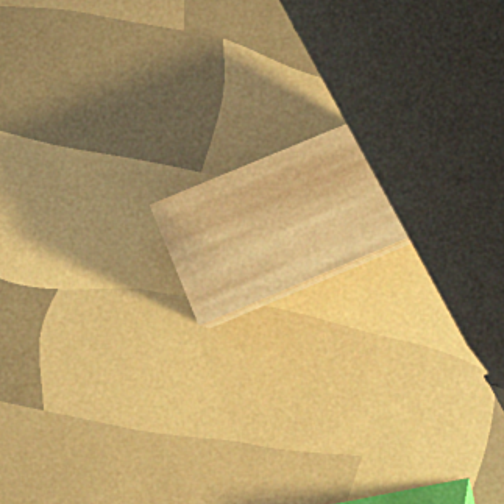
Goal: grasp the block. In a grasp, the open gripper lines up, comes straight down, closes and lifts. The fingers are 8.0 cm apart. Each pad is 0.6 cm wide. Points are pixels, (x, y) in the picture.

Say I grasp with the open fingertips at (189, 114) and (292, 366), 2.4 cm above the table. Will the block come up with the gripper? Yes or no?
Yes
